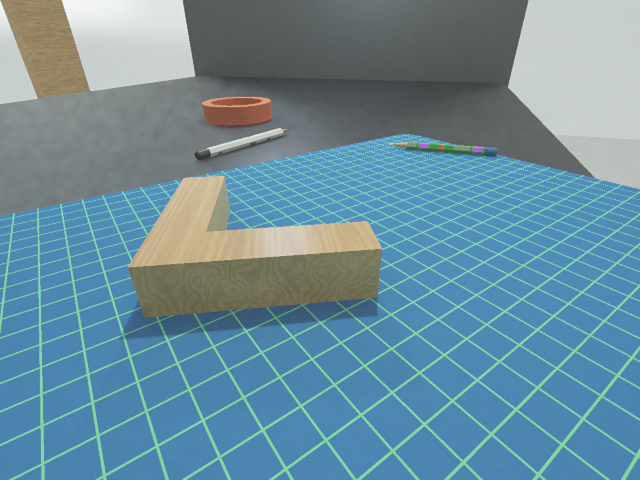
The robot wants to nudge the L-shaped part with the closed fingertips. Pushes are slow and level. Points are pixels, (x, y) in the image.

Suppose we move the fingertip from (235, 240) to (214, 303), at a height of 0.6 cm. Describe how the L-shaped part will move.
It slides along with almost no turn.
